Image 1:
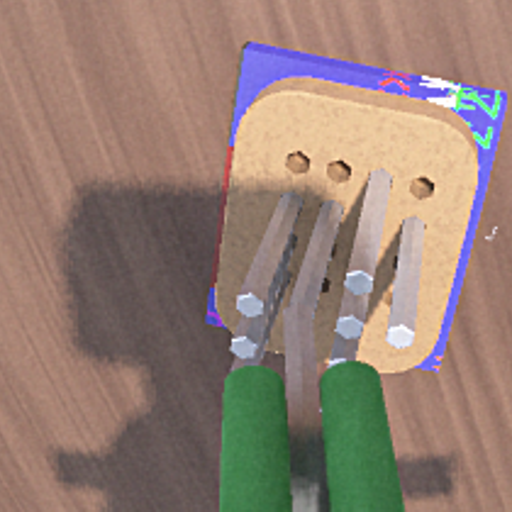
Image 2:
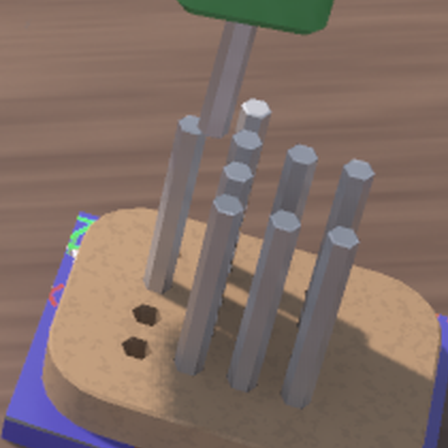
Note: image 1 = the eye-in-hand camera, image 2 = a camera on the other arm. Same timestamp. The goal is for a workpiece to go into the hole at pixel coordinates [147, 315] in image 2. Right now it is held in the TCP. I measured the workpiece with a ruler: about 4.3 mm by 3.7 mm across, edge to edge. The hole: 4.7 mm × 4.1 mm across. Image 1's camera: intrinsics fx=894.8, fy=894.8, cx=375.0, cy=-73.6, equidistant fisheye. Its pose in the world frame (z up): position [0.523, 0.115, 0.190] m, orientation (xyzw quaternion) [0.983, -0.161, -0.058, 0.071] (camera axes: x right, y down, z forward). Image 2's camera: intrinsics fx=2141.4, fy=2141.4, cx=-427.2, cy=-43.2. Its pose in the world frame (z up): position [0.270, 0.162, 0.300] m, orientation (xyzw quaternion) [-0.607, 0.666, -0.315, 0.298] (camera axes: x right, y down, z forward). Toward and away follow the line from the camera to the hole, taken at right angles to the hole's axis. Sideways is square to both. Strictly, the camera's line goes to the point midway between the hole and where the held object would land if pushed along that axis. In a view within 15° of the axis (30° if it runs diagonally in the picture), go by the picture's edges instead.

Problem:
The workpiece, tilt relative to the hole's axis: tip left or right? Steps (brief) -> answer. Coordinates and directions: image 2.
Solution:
Tip at (212, 131)
10 mm back along its center line: (228, 71)
If it were straight, that would be at (224, 78)
The difference has a component of 2.5 px right
At about 7.55 px/mm, that's 2.5 / 7.55 = 0.3 mm
Its tail end leans asin(0.3 / 10) = 2° that way, so its tip points left
=> Left
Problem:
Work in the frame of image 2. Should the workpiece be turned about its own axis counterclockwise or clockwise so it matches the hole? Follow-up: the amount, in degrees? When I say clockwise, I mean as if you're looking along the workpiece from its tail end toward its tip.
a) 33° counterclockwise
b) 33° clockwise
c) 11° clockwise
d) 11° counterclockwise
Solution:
c
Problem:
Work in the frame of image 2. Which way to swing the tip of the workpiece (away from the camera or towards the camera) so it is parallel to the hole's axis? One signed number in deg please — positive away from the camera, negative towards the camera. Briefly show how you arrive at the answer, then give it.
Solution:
If it were straight, the workpiece would be seen about 49° from end-on
It's seen about 61° from end-on
Its tail end leans 61 - 49 = 12° away from the camera, so its tip points towards the camera
=> +12
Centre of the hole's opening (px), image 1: (339, 171)
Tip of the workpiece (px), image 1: (297, 313)
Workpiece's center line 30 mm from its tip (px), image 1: (309, 477)
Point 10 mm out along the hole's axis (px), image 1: (331, 197)
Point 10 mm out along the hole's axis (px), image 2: (157, 270)
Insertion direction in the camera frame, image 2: [0.01, 0.78, 0.62]
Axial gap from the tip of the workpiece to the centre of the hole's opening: 39.6 mm
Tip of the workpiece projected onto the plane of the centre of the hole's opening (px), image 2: (167, 320)
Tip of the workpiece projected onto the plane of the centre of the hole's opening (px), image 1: (336, 187)
